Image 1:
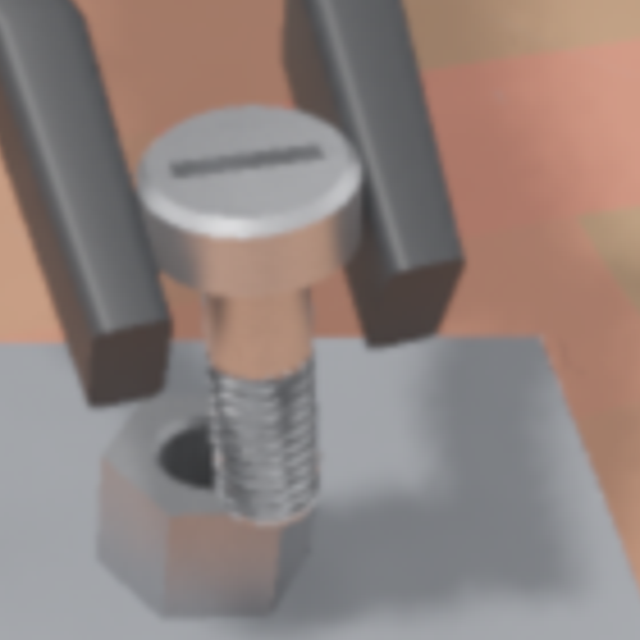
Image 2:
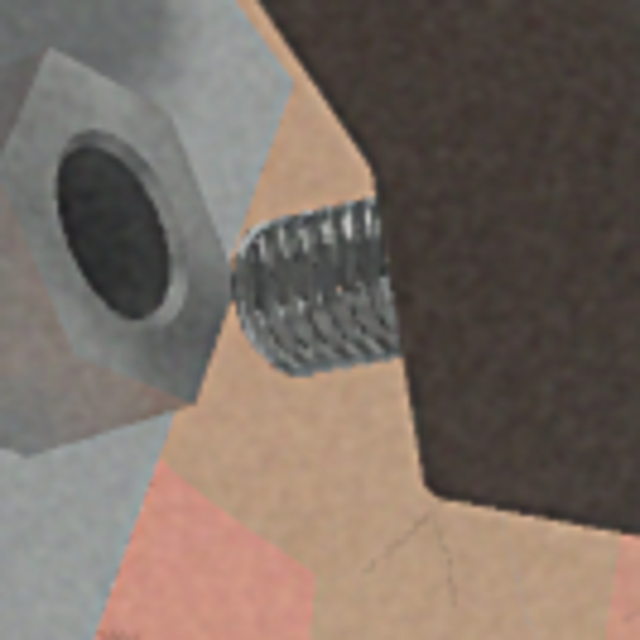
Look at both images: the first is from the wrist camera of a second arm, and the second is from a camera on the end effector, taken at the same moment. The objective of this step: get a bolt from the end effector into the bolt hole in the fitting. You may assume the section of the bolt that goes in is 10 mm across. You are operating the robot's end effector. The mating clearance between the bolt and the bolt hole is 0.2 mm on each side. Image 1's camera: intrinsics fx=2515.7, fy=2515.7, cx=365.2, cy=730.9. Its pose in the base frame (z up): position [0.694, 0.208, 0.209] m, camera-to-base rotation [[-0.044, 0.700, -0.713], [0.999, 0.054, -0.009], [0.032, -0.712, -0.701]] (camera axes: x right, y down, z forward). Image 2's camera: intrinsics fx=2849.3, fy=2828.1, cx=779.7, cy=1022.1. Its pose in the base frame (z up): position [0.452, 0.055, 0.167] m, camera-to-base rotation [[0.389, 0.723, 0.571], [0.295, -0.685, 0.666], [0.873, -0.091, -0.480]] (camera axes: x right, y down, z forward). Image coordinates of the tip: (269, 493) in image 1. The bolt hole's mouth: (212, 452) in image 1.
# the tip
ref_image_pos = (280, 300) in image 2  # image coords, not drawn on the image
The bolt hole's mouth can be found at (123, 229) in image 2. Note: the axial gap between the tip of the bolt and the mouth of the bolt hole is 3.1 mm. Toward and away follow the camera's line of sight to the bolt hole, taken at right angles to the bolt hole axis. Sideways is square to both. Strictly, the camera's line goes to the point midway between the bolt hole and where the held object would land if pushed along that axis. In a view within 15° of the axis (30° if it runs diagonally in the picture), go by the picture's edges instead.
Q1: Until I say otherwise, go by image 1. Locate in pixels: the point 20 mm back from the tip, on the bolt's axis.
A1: (258, 322)

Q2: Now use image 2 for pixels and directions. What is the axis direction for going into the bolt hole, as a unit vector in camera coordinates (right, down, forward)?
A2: [-0.89, 0.16, 0.44]

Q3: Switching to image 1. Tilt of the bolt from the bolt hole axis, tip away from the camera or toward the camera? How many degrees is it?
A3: 2° away

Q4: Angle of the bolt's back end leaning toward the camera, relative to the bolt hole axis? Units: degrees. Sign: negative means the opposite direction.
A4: +2

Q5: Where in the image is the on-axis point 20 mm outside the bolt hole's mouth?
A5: (227, 281)

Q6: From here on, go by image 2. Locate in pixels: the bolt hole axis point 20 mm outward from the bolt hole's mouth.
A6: (401, 131)

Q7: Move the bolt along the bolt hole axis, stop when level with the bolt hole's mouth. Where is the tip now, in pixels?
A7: (240, 313)

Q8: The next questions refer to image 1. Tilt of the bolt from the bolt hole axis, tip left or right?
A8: Right

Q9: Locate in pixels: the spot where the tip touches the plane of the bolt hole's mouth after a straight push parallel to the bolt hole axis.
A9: (267, 519)

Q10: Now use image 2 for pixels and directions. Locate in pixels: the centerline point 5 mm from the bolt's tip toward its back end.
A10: (343, 287)

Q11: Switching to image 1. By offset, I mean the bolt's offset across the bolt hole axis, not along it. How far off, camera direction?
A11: 9.4 mm too close to the camera.

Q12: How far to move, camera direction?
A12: 9.4 mm away from the camera.

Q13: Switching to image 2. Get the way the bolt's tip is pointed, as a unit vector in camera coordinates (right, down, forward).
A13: [-0.87, 0.03, 0.50]

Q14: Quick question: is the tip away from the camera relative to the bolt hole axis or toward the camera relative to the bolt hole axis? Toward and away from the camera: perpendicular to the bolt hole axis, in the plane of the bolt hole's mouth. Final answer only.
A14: Away

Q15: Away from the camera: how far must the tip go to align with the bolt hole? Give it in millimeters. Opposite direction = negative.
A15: -8.8
